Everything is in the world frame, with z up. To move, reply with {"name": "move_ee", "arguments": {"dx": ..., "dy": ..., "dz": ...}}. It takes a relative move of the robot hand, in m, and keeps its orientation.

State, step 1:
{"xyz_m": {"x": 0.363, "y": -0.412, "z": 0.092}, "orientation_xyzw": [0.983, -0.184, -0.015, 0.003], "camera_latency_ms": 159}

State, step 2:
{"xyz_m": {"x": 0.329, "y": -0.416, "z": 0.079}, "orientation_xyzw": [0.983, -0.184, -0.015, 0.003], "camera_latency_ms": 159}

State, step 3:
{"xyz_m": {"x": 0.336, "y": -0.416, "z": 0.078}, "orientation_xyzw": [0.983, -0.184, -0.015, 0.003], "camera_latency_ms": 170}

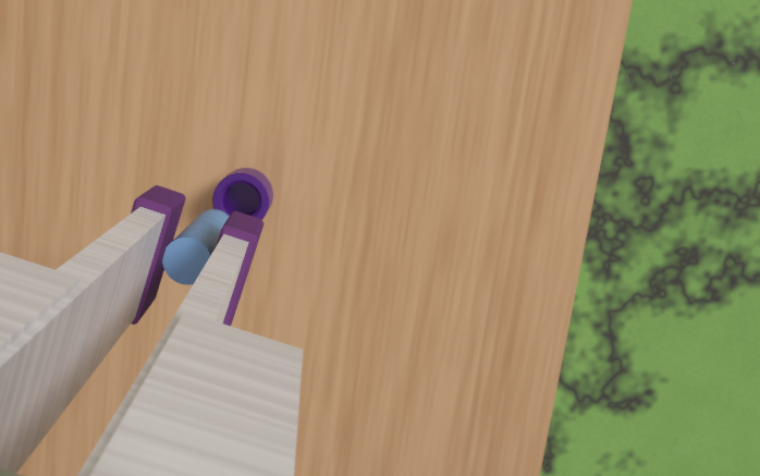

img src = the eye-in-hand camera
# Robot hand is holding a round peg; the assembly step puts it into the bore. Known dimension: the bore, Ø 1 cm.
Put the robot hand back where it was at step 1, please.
{"name": "move_ee", "arguments": {"dx": 0.027, "dy": 0.004, "dz": 0.014}}
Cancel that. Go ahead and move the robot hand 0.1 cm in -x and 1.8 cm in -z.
{"name": "move_ee", "arguments": {"dx": -0.001, "dy": 0.000, "dz": -0.018}}
